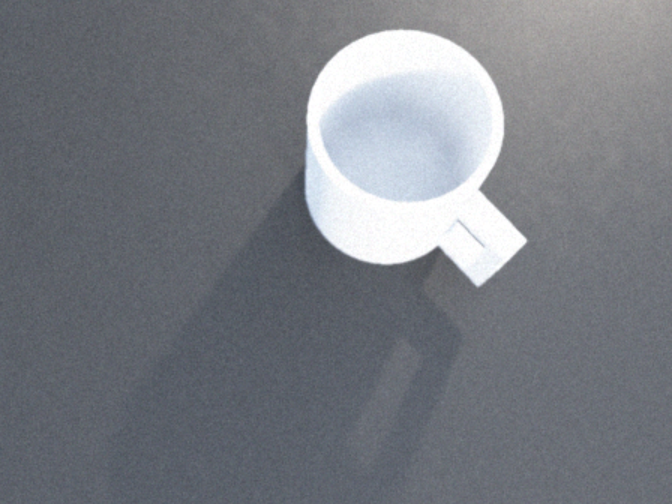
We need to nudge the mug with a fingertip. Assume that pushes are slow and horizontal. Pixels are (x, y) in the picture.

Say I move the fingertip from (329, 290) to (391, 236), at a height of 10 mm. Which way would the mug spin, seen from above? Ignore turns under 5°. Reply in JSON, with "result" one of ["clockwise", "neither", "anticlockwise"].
{"result": "anticlockwise"}
